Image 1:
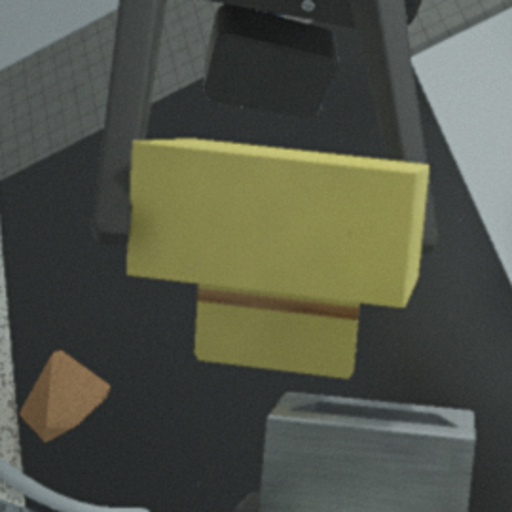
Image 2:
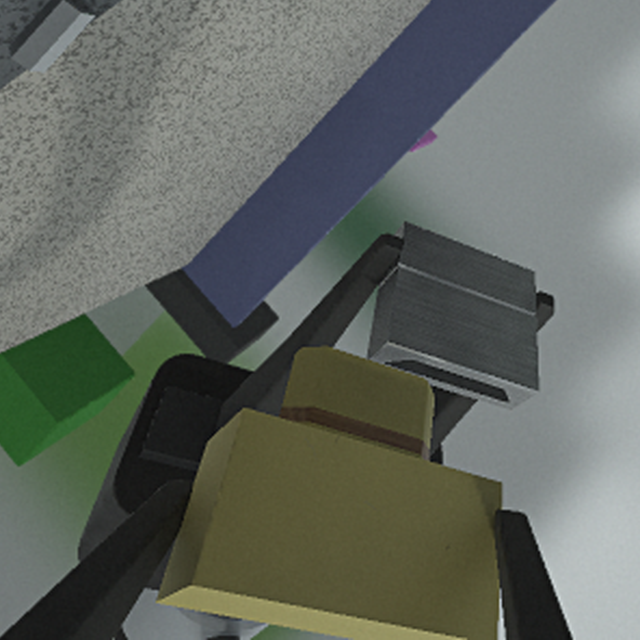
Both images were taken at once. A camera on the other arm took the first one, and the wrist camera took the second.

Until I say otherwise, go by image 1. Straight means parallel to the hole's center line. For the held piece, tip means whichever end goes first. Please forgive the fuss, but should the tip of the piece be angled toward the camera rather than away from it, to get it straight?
Yes
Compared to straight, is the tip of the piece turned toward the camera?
No
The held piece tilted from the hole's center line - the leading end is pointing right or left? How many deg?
0°
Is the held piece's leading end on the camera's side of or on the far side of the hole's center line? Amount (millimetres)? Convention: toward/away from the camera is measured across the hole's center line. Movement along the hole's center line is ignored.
Far side, 9.7 mm
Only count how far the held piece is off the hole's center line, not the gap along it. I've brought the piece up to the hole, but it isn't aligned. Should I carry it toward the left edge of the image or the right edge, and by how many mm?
The right edge, 21.7 mm
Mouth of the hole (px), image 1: x=375, y=413
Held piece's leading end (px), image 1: x=277, y=364
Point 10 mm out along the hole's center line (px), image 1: x=380, y=366
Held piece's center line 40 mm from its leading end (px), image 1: x=290, y=183
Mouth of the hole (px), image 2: x=453, y=379
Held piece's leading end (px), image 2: x=373, y=367
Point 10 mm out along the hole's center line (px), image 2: x=451, y=420
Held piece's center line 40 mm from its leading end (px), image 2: x=336, y=582
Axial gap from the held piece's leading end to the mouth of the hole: 6.1 mm
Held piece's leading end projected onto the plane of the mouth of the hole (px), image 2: x=377, y=341
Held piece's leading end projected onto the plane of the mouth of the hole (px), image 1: x=274, y=391
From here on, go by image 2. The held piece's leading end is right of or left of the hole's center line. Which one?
Left
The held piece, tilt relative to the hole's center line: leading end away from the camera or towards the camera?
Towards
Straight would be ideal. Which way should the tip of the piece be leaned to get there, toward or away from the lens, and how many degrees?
Away from the lens, 3°
